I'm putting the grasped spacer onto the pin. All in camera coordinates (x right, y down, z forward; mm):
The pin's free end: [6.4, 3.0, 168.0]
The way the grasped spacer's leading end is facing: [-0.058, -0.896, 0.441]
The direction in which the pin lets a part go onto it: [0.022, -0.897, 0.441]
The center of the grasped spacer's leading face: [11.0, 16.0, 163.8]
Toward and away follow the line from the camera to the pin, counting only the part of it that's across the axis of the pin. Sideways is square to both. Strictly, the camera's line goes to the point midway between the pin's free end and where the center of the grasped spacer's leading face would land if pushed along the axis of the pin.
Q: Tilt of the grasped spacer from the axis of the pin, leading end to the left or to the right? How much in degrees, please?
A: Left, 5°
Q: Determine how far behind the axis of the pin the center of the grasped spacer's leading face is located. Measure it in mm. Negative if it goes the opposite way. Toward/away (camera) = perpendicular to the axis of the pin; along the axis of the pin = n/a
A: 2
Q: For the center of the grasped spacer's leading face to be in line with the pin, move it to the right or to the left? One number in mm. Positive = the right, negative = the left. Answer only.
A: -5
